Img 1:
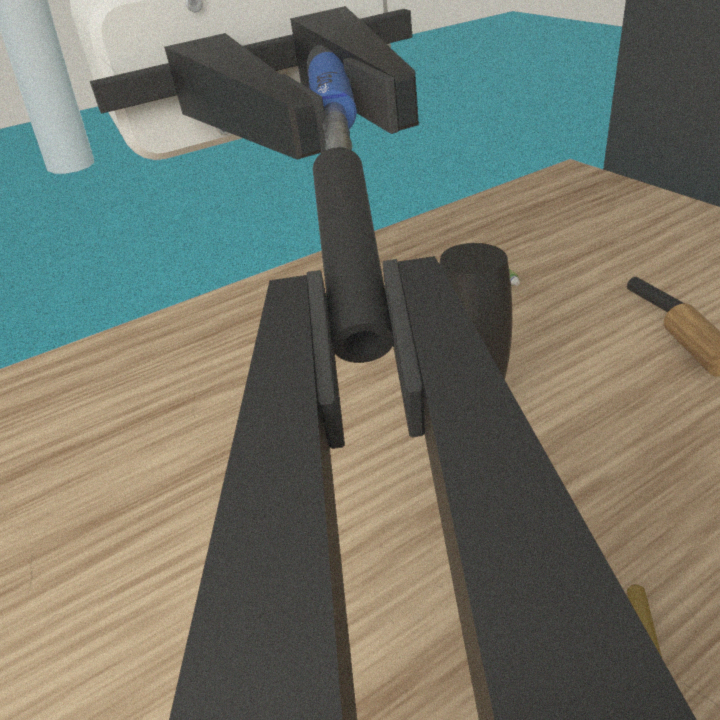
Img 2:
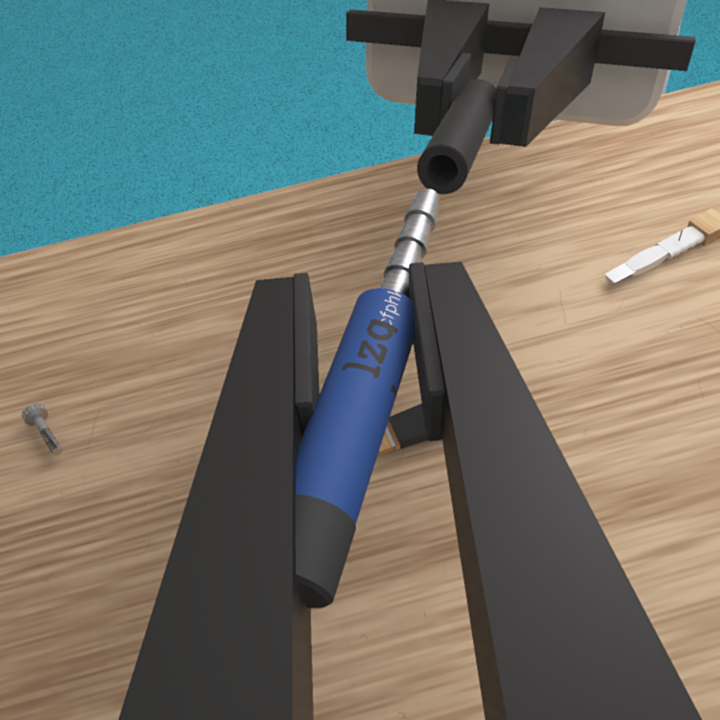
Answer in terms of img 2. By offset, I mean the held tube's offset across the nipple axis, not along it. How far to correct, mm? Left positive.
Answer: 0.7 mm
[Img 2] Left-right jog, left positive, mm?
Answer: 0.7 mm
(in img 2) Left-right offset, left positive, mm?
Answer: -0.7 mm
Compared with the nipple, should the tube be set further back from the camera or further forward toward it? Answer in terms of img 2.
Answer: Further back
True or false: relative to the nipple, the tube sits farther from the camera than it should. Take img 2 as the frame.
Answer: False
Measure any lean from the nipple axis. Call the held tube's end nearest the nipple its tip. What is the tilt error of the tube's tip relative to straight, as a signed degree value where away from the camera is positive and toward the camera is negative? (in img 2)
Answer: -15°
